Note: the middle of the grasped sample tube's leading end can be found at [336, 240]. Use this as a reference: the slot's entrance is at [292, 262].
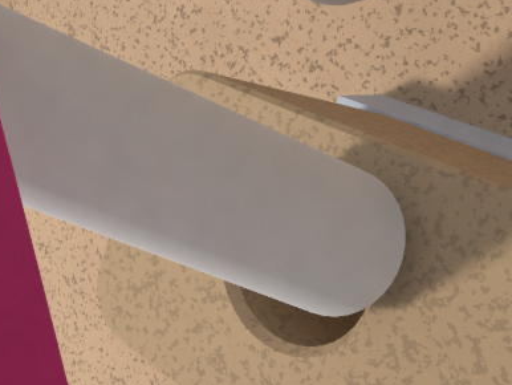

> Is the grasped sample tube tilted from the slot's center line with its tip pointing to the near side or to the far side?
near side

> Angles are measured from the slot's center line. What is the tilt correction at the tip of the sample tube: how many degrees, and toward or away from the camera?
2° away from the camera

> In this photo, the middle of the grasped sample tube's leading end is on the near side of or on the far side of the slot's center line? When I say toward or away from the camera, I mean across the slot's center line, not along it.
near side

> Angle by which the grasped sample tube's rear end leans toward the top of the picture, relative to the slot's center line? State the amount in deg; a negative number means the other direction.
10

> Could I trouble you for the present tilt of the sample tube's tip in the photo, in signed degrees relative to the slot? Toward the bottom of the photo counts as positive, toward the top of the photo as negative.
+10°

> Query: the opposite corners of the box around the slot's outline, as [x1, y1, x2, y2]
[228, 182, 365, 345]

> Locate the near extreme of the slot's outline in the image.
[365, 273]

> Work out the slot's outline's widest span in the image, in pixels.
164 px

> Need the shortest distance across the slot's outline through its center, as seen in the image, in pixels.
135 px

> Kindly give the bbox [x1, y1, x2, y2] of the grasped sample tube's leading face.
[279, 175, 401, 309]

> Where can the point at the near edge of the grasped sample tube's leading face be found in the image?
[400, 248]

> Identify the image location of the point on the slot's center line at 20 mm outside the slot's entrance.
[217, 252]

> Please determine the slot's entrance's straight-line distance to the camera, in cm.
21.1 cm

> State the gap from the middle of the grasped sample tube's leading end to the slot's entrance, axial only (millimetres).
2.3 mm

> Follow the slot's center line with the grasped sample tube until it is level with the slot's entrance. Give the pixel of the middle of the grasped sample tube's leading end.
[345, 242]
